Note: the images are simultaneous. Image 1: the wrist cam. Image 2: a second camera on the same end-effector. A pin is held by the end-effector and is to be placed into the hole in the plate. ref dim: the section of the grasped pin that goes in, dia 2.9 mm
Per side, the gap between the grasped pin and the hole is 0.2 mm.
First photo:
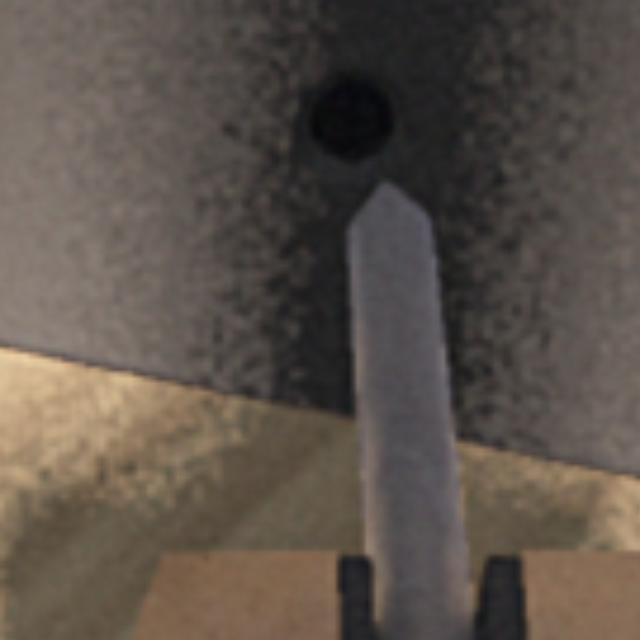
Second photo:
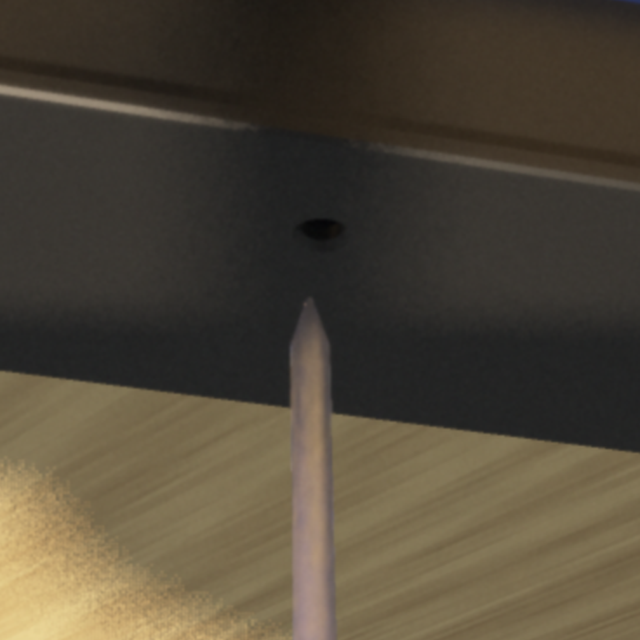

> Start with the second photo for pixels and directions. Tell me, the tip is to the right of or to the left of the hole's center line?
left
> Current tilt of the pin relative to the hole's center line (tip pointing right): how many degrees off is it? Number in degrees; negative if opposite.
-2
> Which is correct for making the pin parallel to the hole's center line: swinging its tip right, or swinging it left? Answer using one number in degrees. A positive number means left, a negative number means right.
-2
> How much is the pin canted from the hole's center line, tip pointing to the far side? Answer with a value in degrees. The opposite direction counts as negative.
1
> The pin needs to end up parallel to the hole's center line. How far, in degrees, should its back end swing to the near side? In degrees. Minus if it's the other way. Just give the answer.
-1
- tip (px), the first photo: [386, 187]
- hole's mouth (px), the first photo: [353, 128]
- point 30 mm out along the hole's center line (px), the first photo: [413, 502]
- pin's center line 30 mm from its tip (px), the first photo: [421, 614]
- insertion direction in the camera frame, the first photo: [0.00, -0.57, 0.82]
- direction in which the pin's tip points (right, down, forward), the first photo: [0.03, -0.58, 0.81]
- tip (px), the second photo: [309, 298]
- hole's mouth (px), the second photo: [321, 235]
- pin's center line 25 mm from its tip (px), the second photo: [314, 607]
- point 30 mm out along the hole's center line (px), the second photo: [314, 598]
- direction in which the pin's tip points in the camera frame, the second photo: [-0.02, -0.78, 0.62]
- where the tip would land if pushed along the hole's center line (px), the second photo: [310, 235]
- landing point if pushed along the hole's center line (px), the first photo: [375, 127]
